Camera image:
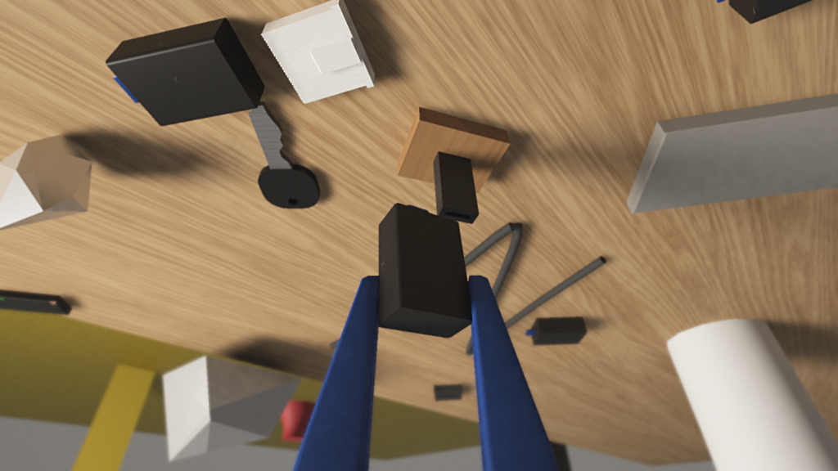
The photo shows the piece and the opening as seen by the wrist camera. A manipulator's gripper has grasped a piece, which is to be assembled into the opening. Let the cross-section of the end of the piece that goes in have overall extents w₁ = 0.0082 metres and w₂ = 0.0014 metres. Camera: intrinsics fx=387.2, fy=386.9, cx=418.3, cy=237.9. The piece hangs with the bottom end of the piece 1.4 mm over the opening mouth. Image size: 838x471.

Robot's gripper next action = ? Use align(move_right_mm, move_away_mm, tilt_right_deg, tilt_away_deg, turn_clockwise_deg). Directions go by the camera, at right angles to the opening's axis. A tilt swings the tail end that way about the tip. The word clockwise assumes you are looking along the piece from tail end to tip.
align(11.7, 6.3, -2, -1, -11)
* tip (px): (417, 208)
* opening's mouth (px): (458, 215)
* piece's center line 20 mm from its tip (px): (422, 268)
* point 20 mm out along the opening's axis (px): (464, 272)
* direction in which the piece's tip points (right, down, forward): [-0.06, -0.81, 0.58]
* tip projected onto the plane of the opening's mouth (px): (417, 205)
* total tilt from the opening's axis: 2.2°
